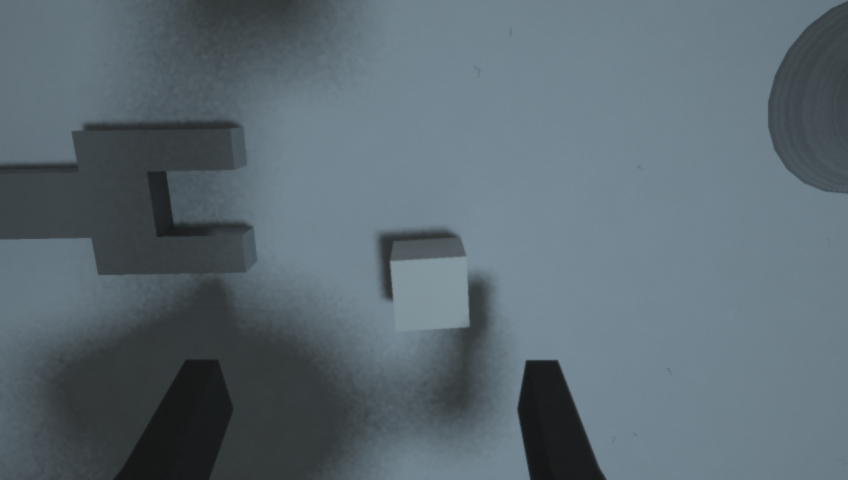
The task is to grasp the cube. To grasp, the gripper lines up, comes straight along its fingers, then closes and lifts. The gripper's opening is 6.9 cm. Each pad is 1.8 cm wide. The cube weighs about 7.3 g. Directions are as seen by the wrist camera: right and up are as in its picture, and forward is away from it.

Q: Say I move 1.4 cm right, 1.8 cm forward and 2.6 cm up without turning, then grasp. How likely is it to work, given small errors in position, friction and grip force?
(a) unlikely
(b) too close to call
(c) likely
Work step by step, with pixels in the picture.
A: Open fingertips: [305, 270] and [562, 271]
Their height above the table: 1.7 cm
Way in: clear.
The fingers overlap it by 0.6 cm from their tips.
Width at the pads: 2.0 cm
Once gripped, the pads press on it head-on.
Weight: about 7.3 g
Center of mass: [429, 282]
The pads can hold that.
Answer: c

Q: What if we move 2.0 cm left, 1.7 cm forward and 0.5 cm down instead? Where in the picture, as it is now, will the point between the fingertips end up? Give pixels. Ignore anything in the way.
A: [306, 385]

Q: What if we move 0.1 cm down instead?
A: [374, 390]
